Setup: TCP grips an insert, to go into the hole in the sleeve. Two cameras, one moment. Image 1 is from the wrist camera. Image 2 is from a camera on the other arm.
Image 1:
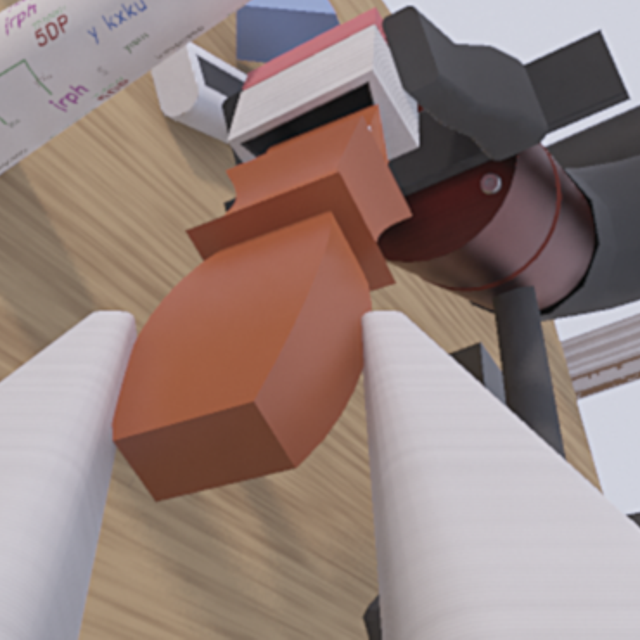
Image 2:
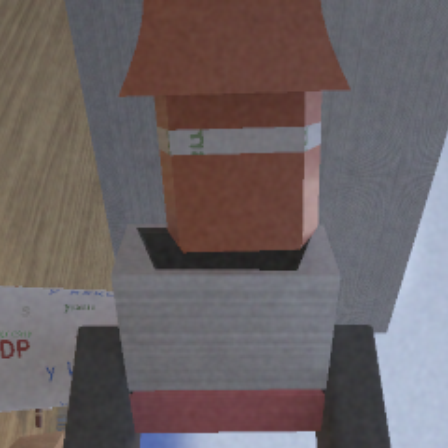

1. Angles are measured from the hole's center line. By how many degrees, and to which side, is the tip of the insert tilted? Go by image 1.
8° to the right
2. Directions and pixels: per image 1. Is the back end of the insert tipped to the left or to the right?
left
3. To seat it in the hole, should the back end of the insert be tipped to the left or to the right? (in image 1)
right
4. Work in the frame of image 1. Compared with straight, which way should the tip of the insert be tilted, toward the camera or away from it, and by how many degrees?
Toward the camera, 7°
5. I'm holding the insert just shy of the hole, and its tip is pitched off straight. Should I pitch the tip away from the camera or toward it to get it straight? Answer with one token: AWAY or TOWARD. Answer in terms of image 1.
TOWARD
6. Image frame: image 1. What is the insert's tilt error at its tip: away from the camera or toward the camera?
The tip is off by 7° away from the camera.
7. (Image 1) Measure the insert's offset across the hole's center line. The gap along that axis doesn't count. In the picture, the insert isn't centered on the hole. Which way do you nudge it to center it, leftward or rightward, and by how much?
Leftward, 2.9 mm
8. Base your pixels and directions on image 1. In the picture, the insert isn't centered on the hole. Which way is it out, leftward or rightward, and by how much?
Rightward, 2.9 mm
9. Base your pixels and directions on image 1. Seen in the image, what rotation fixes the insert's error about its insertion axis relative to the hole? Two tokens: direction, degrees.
anticlockwise 2
